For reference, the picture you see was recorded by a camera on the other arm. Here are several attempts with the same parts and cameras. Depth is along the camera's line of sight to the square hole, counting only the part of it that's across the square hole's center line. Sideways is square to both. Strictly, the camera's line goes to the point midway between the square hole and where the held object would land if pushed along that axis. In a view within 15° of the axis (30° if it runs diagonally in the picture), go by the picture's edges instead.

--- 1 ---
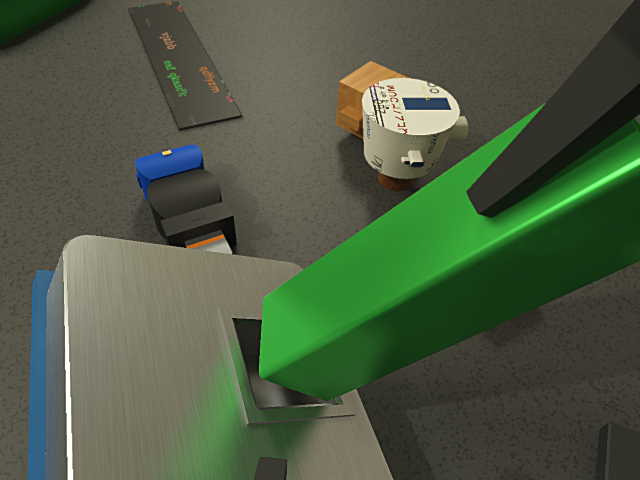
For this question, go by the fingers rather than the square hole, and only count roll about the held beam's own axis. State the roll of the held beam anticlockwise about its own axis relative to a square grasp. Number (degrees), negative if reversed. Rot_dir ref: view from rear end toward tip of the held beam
-15
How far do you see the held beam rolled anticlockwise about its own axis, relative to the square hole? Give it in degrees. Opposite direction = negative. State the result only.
-14
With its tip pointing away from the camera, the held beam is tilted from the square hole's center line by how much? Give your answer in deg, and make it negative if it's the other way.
2
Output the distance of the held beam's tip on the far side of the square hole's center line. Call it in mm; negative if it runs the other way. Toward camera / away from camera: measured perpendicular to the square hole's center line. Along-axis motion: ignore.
2
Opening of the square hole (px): (287, 361)
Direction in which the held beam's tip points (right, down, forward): [-0.67, 0.48, 0.56]

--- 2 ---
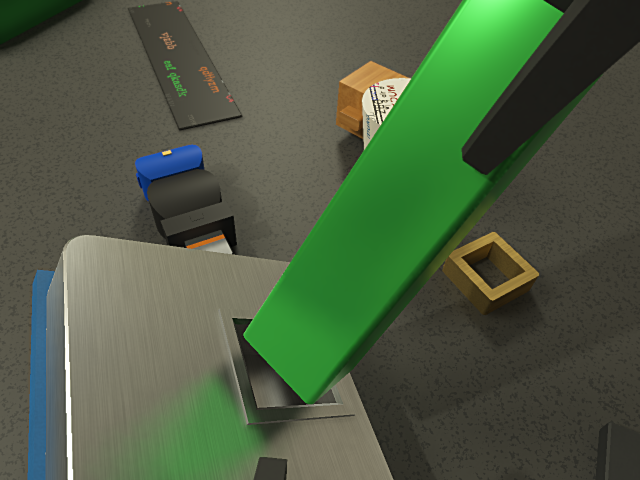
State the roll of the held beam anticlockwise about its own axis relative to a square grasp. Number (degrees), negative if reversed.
-26
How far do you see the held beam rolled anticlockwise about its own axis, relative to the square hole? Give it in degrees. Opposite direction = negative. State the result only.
29
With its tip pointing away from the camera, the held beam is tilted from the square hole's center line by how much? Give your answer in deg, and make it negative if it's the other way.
-5
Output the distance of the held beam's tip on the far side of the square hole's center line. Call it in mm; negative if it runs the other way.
-3
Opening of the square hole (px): (287, 361)
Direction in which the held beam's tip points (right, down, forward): [-0.50, 0.74, 0.45]

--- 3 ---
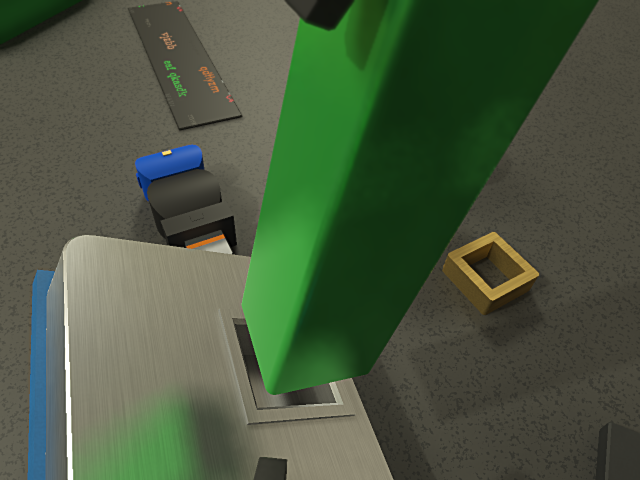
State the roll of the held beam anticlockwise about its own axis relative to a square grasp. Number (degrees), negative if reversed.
-17
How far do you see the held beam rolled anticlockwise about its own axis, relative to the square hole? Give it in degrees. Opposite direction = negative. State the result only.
1
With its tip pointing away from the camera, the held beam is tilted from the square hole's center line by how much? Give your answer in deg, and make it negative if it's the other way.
16
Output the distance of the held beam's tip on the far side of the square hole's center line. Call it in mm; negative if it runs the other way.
-17
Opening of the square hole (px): (287, 361)
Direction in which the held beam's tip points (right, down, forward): [-0.23, 0.67, 0.71]

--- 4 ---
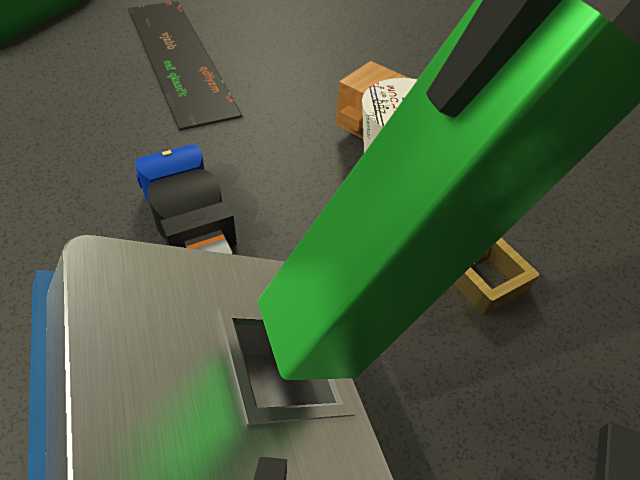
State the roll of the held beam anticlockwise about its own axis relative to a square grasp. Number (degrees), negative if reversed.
0
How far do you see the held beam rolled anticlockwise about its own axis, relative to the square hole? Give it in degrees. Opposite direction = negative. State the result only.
0
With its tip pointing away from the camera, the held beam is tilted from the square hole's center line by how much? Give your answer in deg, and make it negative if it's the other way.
0
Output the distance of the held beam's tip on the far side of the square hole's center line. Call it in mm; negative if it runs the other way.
0
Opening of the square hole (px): (287, 361)
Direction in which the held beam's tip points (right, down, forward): [-0.51, 0.68, 0.53]

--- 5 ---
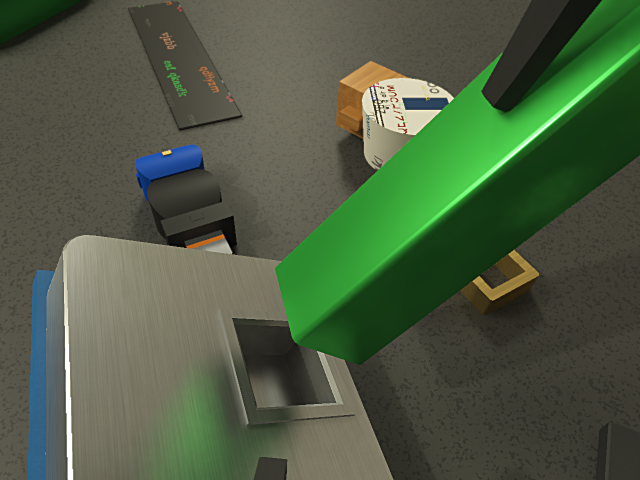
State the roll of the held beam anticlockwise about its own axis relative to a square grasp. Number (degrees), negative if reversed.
0
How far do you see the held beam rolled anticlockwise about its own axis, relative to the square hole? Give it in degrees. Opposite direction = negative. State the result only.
-7
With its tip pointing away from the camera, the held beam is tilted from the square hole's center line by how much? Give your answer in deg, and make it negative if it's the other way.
-10
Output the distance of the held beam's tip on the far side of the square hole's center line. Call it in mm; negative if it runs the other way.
1
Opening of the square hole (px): (287, 361)
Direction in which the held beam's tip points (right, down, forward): [-0.67, 0.63, 0.39]

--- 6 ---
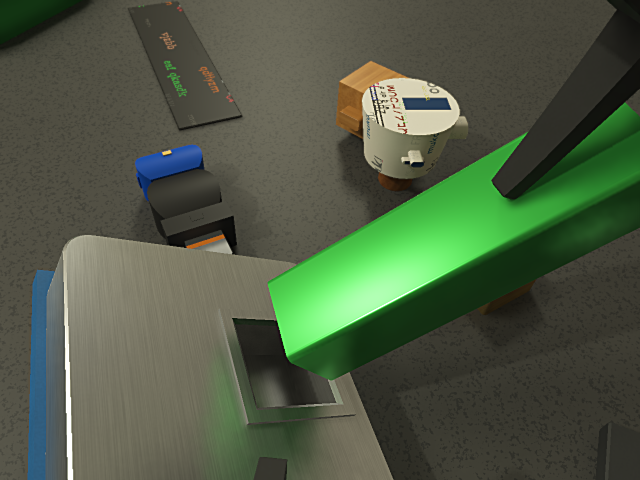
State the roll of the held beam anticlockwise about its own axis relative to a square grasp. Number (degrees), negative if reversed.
-1
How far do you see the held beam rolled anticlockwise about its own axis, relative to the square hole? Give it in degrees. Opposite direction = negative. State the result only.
0
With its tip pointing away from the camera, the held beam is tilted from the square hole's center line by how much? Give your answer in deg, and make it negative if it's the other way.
-19
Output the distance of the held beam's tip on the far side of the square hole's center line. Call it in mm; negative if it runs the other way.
5
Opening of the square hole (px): (287, 361)
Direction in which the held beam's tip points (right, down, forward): [-0.84, 0.49, 0.25]
